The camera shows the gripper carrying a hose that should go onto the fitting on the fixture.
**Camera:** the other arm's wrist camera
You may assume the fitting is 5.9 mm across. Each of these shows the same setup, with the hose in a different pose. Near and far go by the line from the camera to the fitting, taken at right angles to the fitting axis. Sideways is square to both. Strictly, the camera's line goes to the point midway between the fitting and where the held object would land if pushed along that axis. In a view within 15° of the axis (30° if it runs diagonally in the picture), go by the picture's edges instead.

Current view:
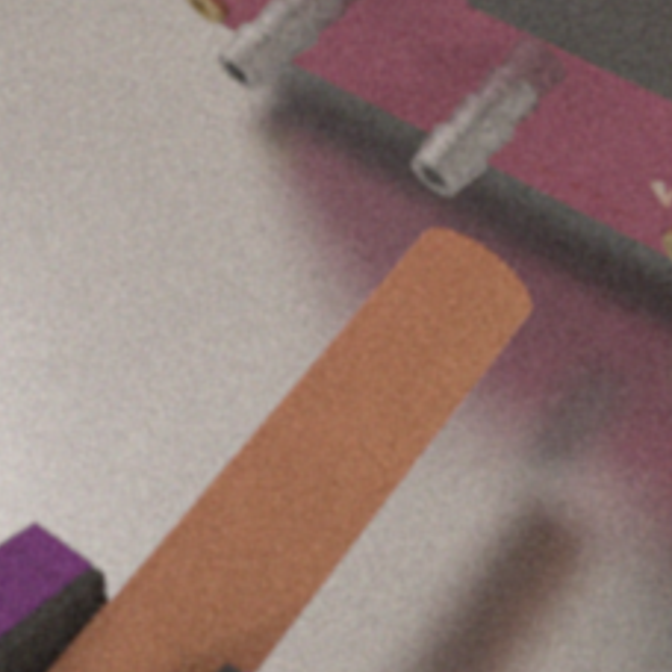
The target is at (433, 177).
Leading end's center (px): (478, 271)
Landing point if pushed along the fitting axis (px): (506, 237)

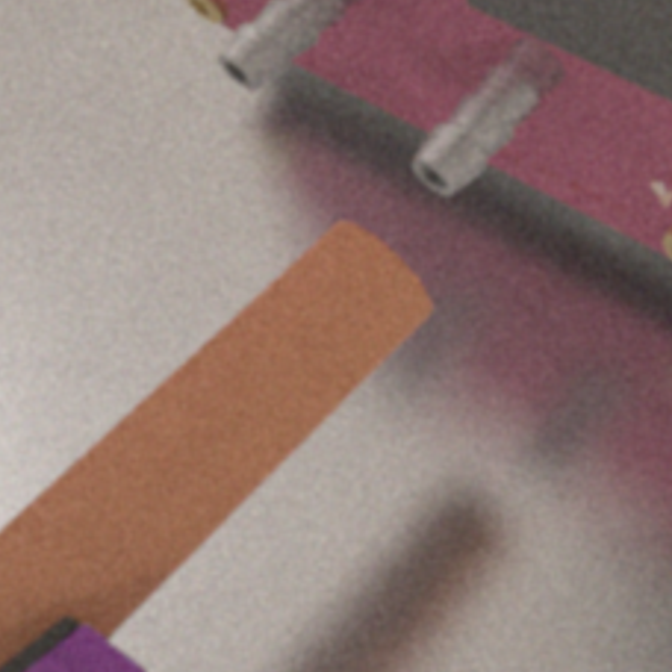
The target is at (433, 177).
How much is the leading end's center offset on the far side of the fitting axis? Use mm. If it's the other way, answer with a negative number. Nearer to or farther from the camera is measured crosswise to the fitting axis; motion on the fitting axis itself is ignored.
5
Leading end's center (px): (385, 267)
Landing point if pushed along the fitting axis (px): (438, 208)

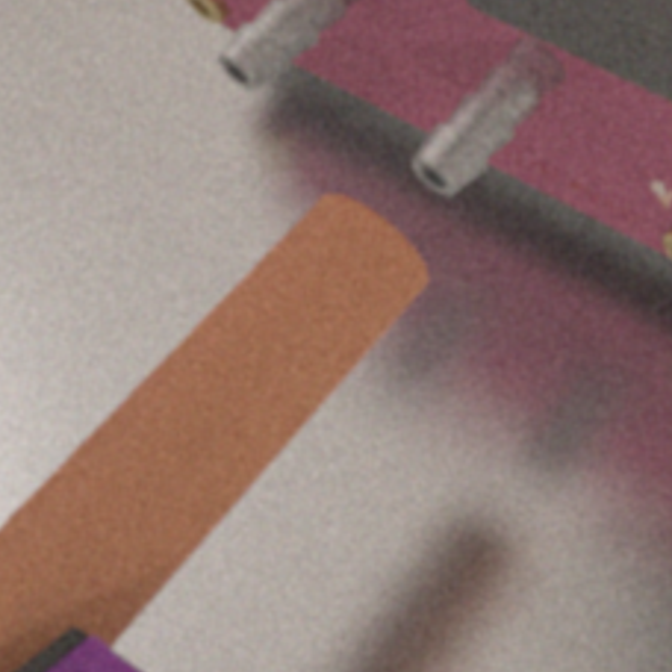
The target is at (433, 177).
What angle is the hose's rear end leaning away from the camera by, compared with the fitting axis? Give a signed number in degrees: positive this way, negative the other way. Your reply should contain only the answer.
0
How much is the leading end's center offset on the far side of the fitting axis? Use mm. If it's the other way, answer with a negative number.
0
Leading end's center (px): (376, 239)
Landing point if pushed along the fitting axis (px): (433, 177)
